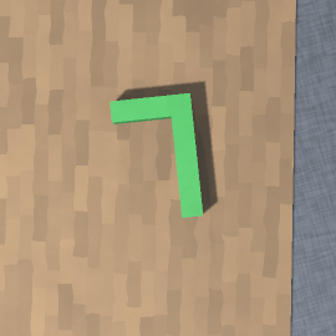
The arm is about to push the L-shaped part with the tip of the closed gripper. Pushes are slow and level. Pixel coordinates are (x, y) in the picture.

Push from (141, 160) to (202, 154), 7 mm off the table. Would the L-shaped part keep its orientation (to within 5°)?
No.
